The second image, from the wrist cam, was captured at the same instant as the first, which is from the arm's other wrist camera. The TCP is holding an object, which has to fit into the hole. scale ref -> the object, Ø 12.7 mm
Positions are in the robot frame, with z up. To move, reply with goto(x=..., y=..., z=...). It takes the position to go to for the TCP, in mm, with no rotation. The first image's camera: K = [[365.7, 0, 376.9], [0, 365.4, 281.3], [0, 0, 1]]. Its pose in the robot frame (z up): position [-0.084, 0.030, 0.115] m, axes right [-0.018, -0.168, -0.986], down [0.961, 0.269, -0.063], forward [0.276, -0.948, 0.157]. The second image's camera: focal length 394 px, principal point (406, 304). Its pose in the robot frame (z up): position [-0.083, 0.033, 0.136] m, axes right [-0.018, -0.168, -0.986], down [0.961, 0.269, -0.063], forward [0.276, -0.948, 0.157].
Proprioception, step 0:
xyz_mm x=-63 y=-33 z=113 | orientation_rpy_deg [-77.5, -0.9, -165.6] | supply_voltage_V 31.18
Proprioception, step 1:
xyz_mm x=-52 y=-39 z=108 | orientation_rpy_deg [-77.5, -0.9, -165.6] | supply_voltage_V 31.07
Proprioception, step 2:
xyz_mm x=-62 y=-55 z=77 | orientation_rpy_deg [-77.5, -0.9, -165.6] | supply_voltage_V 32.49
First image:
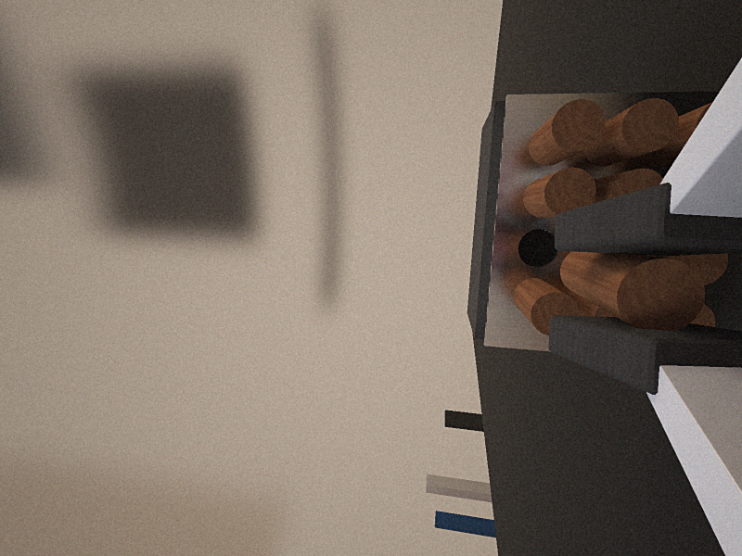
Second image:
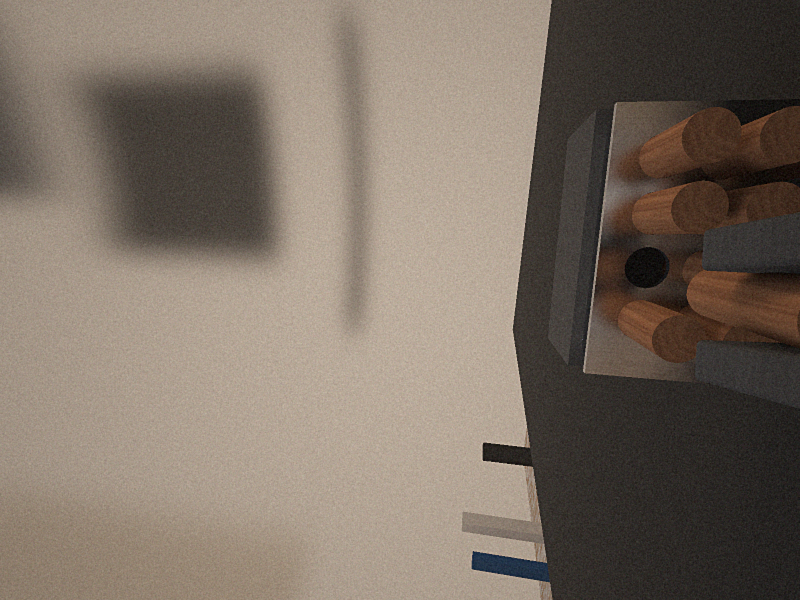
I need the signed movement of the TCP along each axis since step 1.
x=-10 y=-16 z=-31

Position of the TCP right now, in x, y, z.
x=-62 y=-55 z=77
